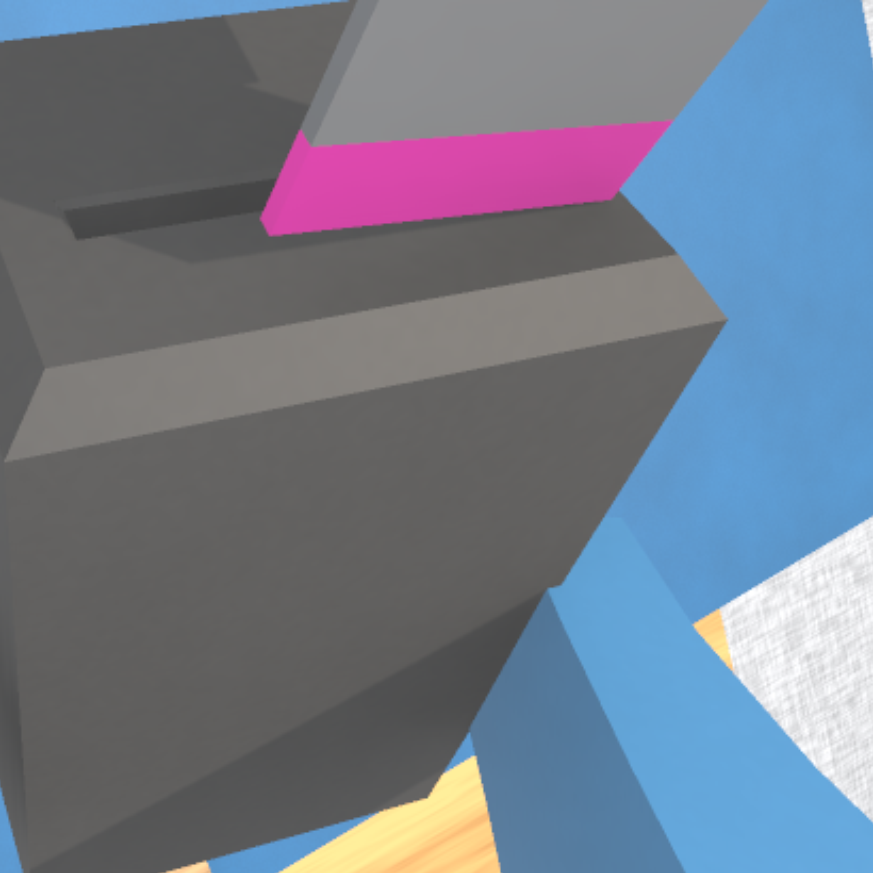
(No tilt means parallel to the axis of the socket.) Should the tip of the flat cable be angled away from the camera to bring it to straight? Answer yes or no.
no
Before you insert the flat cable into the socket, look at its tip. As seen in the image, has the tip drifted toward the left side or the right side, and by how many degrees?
The left side, 12 degrees
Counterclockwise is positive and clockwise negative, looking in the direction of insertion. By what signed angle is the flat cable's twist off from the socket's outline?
+4°
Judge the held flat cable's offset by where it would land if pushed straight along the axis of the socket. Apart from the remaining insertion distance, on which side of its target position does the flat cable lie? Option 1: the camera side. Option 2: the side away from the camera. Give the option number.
1
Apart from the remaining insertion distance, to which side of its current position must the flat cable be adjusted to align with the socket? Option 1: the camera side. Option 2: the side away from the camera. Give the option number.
2
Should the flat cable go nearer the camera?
No
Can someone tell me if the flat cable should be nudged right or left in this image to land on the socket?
It should be nudged left.
